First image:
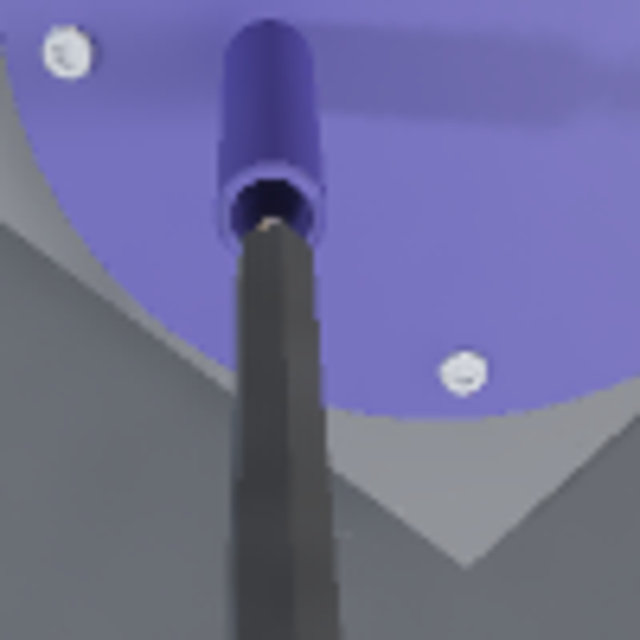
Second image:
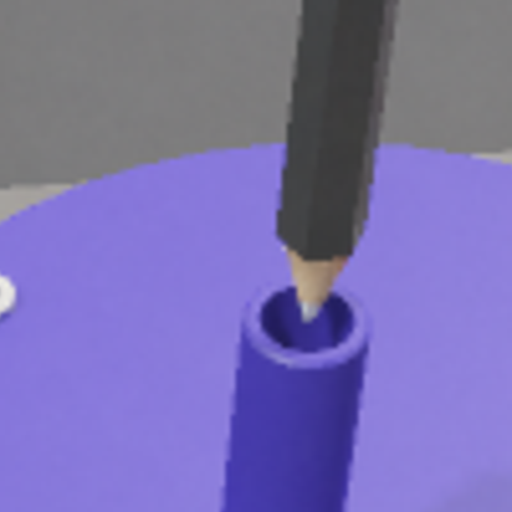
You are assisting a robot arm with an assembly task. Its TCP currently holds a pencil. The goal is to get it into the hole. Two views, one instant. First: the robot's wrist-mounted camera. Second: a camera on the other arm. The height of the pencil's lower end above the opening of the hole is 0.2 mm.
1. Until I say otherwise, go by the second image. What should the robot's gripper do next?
It's lined up and straight, so push it straight in.
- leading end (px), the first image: (273, 219)
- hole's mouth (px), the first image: (271, 218)
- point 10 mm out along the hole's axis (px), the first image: (272, 260)
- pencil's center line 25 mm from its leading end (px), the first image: (275, 336)
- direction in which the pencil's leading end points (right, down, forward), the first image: [0.00, -0.56, 0.83]
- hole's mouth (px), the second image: (307, 318)
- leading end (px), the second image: (309, 317)
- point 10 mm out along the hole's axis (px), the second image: (318, 228)
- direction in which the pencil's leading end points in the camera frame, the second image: [0.02, 0.60, 0.80]
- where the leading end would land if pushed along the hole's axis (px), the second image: (309, 318)
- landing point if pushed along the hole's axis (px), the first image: (273, 218)
